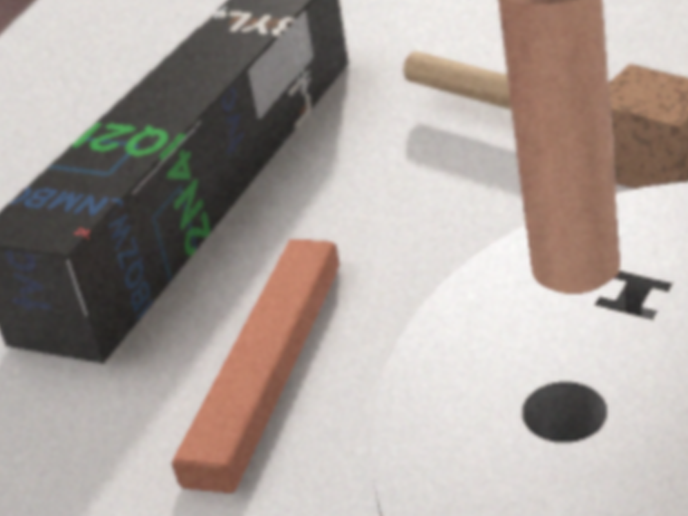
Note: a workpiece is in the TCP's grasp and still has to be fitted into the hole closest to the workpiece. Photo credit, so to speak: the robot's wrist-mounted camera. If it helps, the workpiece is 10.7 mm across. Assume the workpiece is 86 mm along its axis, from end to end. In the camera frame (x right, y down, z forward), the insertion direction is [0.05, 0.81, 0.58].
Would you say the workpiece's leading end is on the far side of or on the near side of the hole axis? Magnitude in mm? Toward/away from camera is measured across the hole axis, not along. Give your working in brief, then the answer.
Bottom at (576, 271), hole at (564, 411)
Gap along the axis ≈ 26.3 mm
Pushed straight in, it lands at (580, 428)
Its miss has a component of 17.9 px to the near side
Scale that way ≈ 5.47 px/mm
Offset = 17.9 / 5.47 = 3.3 mm
So: near side, 3.3 mm

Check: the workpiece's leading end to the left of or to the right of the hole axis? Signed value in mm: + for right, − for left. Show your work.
Bottom at (576, 271), hole at (564, 411)
Gap along the axis ≈ 26.3 mm
Pushed straight in, it lands at (580, 428)
Its miss has a component of 15.7 px right
Scale that way ≈ 7.56 px/mm
Offset = 15.7 / 7.56 = 2.1 mm
So: 2.1

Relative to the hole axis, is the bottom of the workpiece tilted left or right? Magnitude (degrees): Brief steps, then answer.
Bottom at (576, 271)
30 mm back along its center line: (554, 47)
If it were straight, that would be at (569, 46)
The difference has a component of 14.9 px left
At about 9.61 px/mm, that's 14.9 / 9.61 = 1.6 mm
Its top leans asin(1.6 / 30) = 3° that way, so its bottom points right
So: right, 3°
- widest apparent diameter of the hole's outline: 87 px
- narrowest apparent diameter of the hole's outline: 62 px
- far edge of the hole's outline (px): (563, 381)
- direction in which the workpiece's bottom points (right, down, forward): [0.10, 0.81, 0.58]
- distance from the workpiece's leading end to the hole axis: 3.9 mm
